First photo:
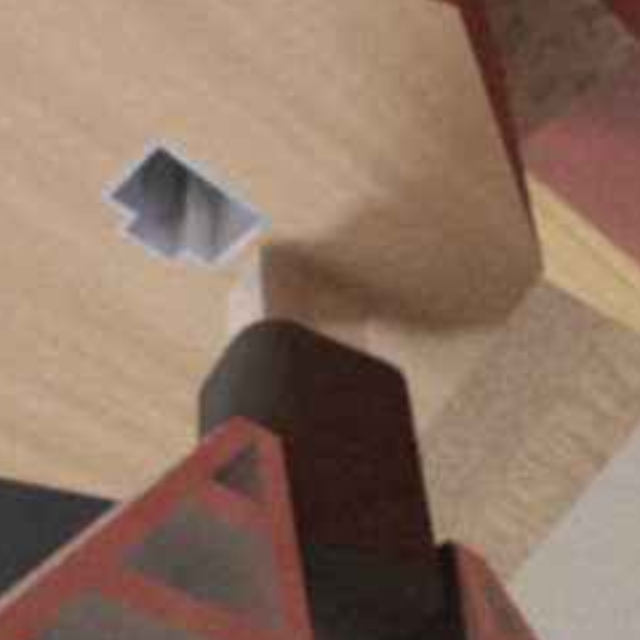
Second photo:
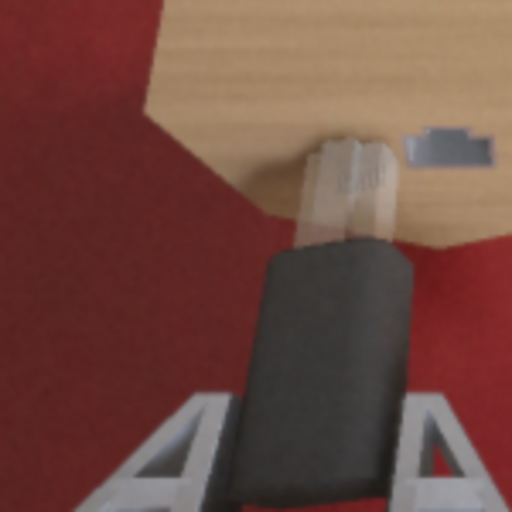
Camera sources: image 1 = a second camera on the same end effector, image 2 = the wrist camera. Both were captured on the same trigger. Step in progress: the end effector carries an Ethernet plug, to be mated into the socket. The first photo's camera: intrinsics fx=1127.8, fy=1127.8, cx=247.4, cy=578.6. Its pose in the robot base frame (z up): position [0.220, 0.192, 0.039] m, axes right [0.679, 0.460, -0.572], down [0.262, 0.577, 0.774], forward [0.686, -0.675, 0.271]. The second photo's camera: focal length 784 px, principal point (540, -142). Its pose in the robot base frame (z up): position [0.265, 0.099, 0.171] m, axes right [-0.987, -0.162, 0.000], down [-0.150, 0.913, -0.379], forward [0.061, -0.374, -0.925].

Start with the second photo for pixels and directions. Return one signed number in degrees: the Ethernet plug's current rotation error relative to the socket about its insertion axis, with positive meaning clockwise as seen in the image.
-14
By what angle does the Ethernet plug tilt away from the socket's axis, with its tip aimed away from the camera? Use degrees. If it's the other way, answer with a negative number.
-5
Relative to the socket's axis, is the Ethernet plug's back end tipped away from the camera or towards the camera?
away
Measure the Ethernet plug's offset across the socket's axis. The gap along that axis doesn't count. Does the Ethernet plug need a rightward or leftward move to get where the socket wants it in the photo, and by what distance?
Rightward, 14.1 mm
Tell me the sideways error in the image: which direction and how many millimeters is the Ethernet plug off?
Left, 14.1 mm
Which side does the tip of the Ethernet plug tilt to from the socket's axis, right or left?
left
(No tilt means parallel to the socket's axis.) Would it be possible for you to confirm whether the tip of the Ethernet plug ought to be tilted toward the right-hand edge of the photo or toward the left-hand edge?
It ought to be tilted toward the right-hand edge.
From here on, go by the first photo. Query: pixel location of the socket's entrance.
(186, 207)
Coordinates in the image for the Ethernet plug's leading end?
(293, 291)
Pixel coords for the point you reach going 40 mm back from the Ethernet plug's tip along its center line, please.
(320, 605)
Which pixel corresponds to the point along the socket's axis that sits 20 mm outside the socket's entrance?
(181, 366)
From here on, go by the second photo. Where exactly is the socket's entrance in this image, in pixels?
(449, 152)
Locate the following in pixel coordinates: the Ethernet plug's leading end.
(354, 155)
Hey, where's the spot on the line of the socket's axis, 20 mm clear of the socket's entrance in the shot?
(435, 289)
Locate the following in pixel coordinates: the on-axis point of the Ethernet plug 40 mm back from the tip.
(315, 493)
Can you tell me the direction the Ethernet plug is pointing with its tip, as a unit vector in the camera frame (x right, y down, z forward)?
[-0.06, -0.68, 0.73]
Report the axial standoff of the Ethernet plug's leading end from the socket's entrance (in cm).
0.09 cm
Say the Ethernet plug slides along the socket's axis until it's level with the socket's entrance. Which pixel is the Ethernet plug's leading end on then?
(355, 150)
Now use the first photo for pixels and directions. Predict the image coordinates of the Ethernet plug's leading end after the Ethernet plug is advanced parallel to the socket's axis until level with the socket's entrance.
(293, 285)
